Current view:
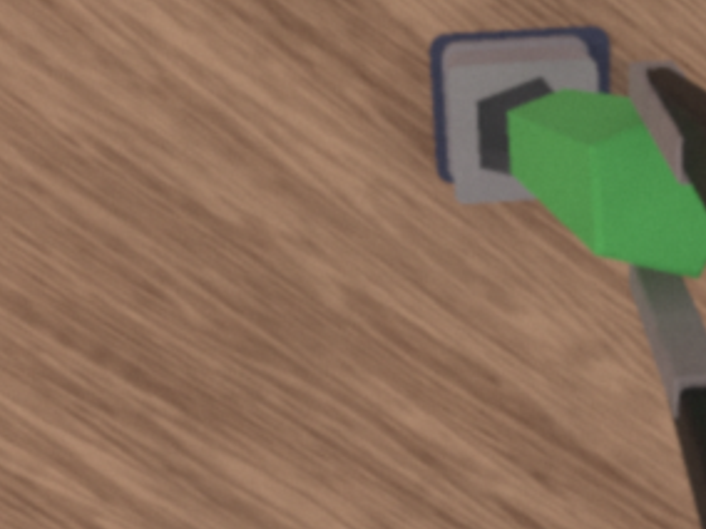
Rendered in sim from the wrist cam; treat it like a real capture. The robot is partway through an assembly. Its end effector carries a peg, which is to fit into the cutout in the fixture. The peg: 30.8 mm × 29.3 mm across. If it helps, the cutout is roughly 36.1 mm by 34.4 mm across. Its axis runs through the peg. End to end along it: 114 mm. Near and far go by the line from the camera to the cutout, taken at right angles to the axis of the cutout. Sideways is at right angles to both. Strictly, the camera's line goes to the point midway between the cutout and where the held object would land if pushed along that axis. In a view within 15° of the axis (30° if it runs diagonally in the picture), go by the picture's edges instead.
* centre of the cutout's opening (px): [525, 131]
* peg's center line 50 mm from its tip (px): [586, 156]
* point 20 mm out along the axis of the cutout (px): [531, 149]
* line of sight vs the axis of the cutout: 16°
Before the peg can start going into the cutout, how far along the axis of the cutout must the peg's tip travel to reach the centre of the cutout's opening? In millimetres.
Can't tell exactly from this far: roughly 0 to 26 mm. A closer look would settle it.
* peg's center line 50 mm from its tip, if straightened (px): [575, 192]
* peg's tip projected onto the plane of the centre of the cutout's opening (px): [546, 128]
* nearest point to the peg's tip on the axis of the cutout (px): [529, 142]
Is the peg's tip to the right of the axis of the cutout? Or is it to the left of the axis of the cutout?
right
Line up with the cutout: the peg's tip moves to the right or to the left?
left
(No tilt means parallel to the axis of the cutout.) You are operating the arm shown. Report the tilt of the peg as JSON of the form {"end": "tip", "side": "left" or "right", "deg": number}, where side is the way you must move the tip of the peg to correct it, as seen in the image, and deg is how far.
{"end": "tip", "side": "right", "deg": 7}
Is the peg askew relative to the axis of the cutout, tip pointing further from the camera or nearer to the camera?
further
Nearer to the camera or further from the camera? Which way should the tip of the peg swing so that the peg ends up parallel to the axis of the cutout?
nearer
